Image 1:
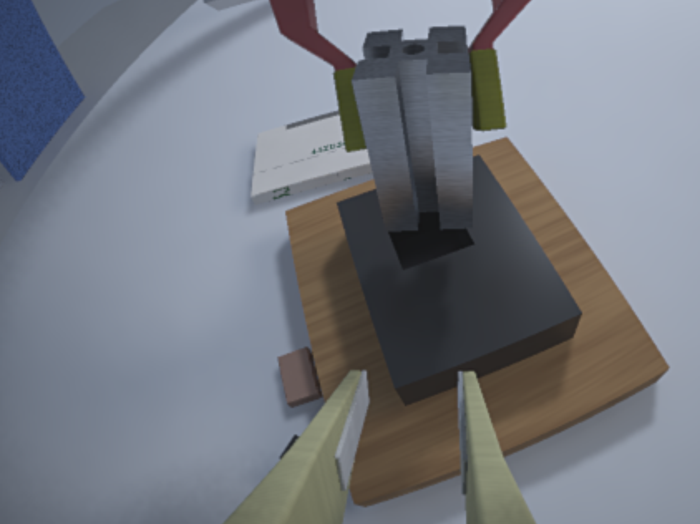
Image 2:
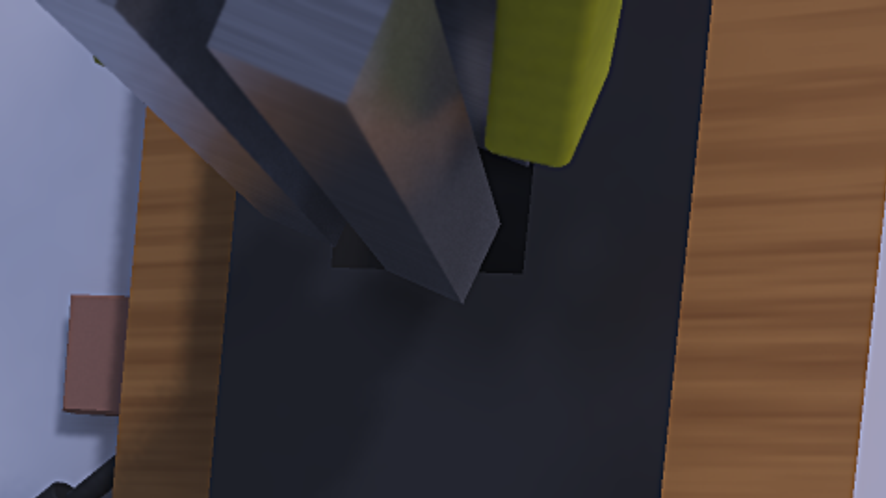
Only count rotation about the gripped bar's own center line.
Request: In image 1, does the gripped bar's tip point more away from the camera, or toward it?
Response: away
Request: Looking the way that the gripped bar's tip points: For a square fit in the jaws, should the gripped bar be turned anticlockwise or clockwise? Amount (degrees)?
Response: 9 degrees anticlockwise
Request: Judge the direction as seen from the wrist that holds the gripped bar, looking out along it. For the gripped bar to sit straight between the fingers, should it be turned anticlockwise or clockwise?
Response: anticlockwise
